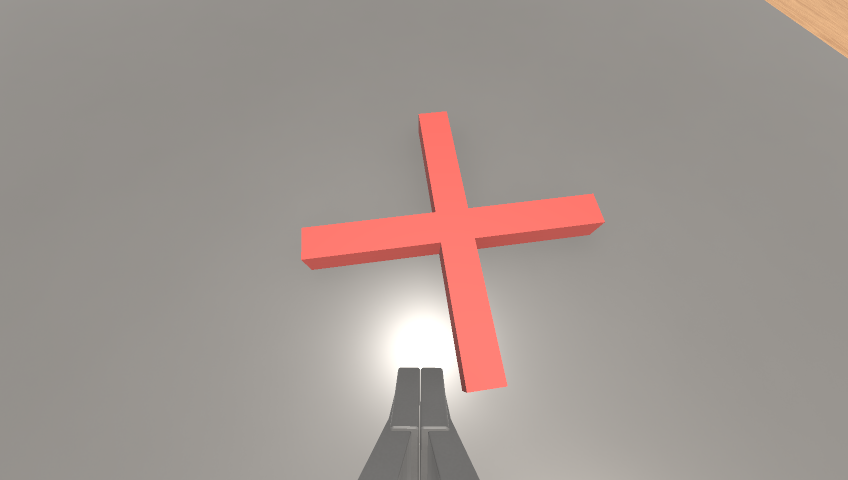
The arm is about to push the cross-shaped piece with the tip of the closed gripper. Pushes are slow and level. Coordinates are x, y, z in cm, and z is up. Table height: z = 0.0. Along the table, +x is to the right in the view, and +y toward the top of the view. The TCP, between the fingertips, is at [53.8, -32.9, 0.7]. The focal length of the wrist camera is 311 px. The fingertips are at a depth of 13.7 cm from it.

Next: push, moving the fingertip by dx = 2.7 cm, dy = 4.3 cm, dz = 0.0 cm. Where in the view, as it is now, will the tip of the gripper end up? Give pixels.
[474, 293]

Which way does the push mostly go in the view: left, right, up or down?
up

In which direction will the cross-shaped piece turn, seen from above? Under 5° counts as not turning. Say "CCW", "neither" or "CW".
CCW
